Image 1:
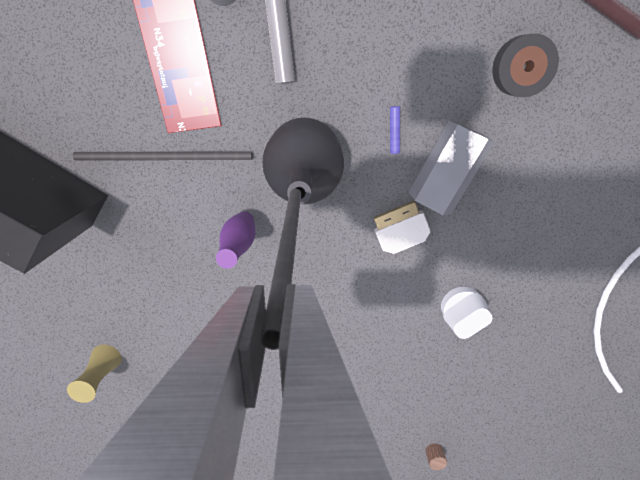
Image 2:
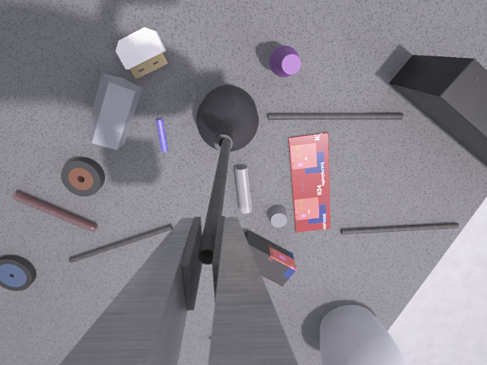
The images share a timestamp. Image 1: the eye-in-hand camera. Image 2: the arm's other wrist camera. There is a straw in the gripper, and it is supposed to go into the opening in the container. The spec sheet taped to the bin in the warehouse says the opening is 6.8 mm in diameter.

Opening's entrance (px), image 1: (299, 192)
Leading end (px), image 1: (295, 194)
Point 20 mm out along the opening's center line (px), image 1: (297, 204)
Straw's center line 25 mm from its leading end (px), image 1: (293, 209)
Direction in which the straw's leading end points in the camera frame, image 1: [-0.01, -0.38, 0.93]
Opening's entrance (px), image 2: (223, 143)
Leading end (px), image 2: (226, 142)
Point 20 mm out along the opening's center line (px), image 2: (221, 152)
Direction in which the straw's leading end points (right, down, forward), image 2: [0.00, -0.40, 0.92]
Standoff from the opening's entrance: 0.02 cm
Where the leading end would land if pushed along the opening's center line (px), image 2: (226, 142)
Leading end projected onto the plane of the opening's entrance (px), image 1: (295, 194)
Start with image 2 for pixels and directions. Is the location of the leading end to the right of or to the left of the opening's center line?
Right
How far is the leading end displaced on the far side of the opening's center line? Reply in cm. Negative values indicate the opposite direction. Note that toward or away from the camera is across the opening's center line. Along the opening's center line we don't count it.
-0.11
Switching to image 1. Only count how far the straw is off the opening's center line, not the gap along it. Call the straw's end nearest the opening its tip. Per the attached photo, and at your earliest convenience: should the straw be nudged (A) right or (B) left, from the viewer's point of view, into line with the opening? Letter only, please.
A
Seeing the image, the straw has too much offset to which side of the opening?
The left
